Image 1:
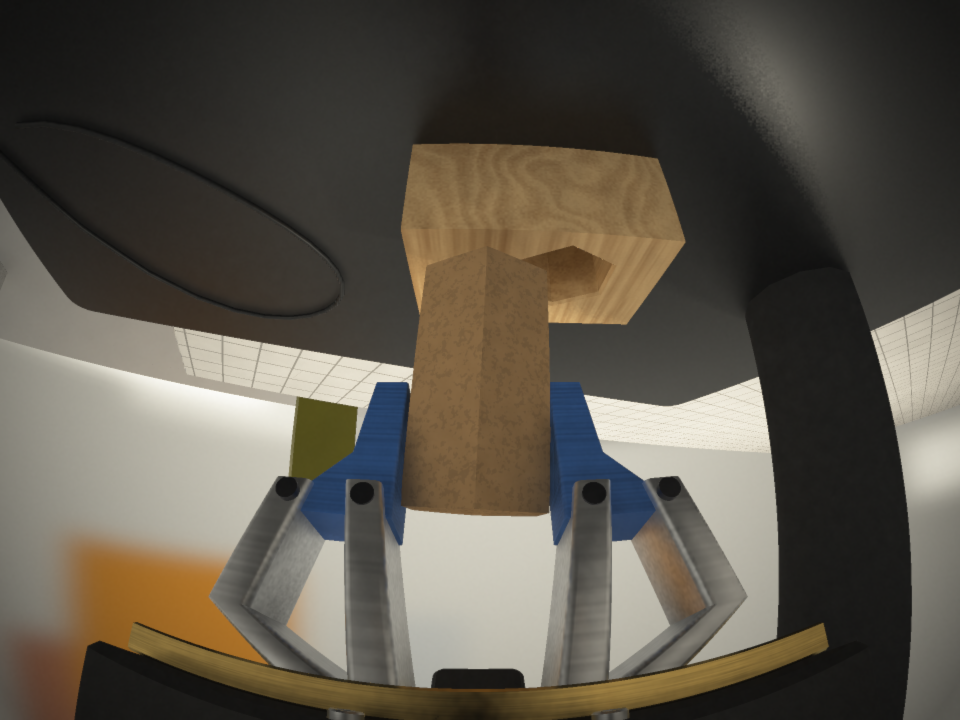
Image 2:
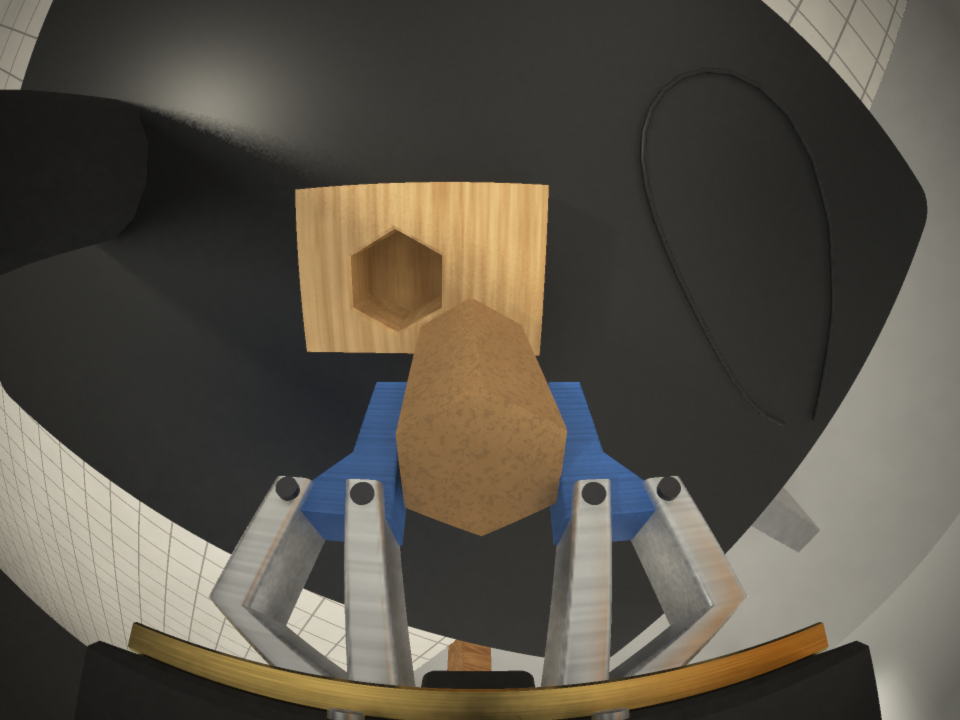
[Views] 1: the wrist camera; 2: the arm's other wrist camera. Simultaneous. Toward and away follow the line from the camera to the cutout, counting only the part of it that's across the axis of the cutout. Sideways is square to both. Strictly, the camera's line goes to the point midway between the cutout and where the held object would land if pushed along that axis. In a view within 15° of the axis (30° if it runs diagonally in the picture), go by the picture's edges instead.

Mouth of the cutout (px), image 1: [561, 279]
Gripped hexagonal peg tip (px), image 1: [485, 286]
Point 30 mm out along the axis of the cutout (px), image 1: [569, 365]
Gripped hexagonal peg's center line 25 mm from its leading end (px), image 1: [481, 373]
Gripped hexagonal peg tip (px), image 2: [471, 352]
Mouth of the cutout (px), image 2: [395, 282]
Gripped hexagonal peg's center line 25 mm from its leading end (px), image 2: [474, 390]
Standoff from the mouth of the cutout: 14.8 mm
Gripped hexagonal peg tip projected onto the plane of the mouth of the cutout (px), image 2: [471, 337]
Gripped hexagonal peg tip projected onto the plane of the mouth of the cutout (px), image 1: [485, 242]

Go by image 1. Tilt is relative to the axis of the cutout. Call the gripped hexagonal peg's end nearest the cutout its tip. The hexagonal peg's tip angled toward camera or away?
away

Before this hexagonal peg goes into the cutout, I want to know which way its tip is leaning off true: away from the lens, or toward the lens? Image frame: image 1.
Away from the lens

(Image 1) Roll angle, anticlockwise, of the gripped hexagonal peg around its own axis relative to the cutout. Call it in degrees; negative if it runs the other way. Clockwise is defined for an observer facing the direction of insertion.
1

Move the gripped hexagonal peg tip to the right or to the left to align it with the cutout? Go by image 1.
Right

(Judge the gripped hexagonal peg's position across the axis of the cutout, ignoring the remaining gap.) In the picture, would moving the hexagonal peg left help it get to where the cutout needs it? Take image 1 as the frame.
No

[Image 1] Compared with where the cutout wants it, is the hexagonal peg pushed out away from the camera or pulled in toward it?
Pulled in

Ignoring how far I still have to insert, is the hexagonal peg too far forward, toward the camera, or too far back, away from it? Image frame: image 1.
It's too far forward.

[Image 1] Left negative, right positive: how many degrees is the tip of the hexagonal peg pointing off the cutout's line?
2°

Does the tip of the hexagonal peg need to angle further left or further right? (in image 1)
Further left
